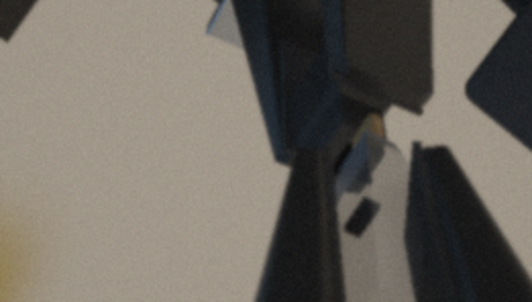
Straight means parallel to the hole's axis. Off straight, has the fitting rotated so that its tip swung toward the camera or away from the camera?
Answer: Away from the camera
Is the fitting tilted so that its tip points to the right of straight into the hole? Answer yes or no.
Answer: yes
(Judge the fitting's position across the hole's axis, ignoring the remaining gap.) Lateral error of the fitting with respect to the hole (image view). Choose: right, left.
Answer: Right
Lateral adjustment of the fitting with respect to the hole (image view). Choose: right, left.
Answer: Left
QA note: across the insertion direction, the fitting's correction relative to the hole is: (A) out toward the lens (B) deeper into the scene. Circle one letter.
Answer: B
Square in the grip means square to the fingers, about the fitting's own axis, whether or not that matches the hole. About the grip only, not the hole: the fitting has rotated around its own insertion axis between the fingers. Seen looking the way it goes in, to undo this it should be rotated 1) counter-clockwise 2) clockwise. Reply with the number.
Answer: 1
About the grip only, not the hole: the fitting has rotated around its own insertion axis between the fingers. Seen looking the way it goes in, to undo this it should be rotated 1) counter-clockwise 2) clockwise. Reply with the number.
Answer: 1
